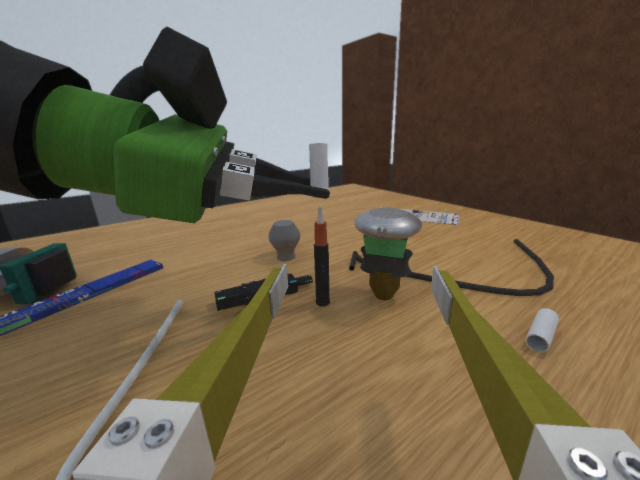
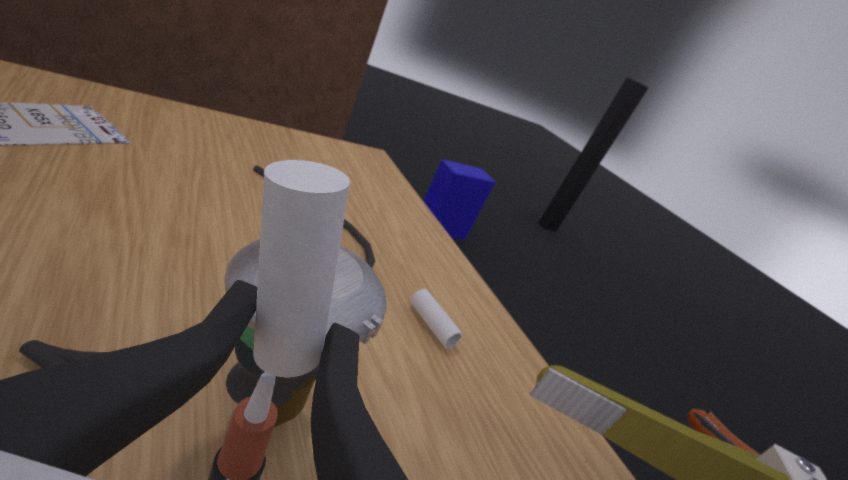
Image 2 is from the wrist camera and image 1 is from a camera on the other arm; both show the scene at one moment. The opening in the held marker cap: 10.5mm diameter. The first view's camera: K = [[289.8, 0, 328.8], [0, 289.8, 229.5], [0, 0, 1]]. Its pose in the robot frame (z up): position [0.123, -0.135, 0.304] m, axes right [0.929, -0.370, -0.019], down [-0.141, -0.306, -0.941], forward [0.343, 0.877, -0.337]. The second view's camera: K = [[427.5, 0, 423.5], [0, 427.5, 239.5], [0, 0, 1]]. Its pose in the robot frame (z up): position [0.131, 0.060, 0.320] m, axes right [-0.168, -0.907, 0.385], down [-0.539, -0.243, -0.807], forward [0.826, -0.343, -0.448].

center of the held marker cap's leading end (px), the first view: (320, 197)
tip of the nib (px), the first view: (320, 207)
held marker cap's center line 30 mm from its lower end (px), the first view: (318, 152)
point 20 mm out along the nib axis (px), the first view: (319, 179)
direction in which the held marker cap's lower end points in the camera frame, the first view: [0.03, 0.98, 0.17]
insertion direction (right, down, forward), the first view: [0.02, 0.94, 0.34]
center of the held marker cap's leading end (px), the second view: (288, 353)
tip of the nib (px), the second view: (268, 377)
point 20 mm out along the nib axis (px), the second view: (293, 301)
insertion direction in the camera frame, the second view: [-0.39, 0.81, 0.45]
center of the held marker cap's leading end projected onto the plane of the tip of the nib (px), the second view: (278, 381)
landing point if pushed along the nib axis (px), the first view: (320, 208)
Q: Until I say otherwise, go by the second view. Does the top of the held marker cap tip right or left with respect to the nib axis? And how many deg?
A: left, 10°
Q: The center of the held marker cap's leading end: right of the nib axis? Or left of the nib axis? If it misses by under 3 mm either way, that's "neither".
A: neither
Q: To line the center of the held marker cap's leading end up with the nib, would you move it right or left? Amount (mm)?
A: left, 2.1 mm
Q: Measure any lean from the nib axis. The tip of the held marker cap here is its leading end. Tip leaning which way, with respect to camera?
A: Toward the camera.
